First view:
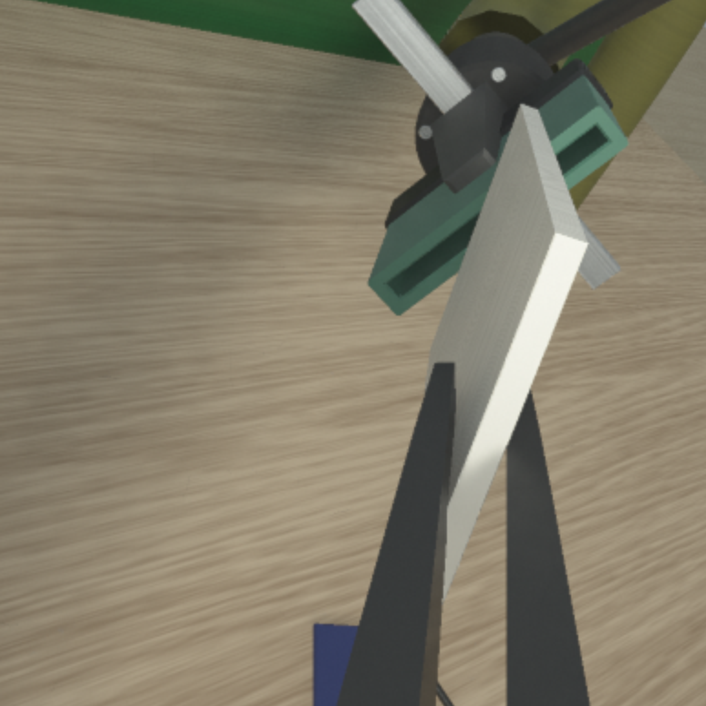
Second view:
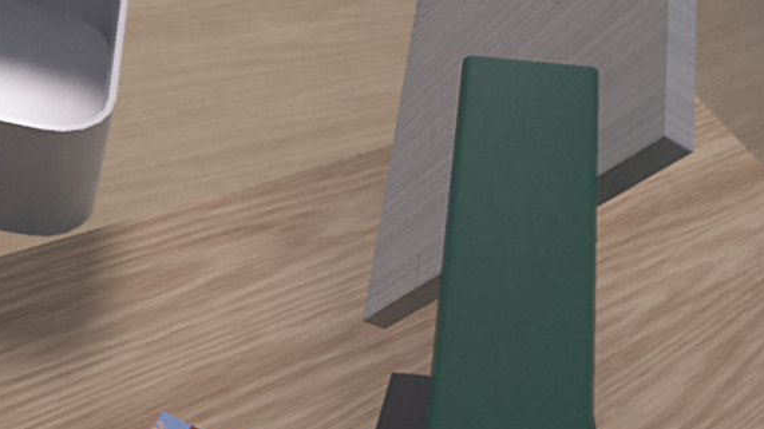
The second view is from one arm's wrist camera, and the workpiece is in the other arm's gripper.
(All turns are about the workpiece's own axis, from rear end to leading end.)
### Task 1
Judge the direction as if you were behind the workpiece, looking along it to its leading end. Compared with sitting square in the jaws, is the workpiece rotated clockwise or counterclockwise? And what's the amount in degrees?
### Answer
clockwise, 20°

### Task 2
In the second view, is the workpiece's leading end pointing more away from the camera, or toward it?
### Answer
toward

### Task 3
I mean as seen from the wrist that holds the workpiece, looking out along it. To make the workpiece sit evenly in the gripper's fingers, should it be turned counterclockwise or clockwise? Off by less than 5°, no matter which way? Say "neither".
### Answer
counterclockwise

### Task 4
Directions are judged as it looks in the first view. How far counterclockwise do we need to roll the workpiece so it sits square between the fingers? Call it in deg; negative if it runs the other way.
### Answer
20

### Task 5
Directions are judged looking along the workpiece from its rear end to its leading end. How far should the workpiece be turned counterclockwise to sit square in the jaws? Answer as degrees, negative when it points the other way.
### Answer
20
